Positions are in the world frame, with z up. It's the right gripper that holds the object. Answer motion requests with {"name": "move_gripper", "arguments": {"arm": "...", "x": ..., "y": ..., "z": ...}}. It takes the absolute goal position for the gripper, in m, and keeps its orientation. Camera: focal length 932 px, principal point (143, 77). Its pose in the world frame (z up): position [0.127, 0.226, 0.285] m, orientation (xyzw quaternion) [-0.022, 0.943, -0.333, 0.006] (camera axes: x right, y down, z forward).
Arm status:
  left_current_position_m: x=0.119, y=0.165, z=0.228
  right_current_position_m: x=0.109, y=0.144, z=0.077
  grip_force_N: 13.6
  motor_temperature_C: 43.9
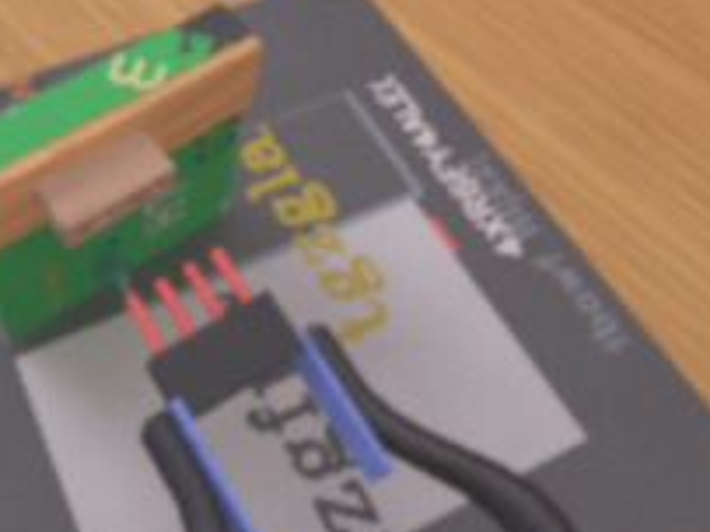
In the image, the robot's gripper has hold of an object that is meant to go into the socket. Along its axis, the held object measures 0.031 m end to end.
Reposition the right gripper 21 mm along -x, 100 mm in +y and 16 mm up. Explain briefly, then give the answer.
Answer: Now at x=0.109, y=0.144, z=0.077
Move by x=-0.021, y=0.100, z=0.016
x: 0.109 - 0.021 = 0.088
y: 0.144 + 0.100 = 0.244
z: 0.077 + 0.016 = 0.093
Answer: {"name": "move_gripper", "arguments": {"arm": "right", "x": 0.088, "y": 0.244, "z": 0.093}}
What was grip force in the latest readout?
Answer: 13.6 N
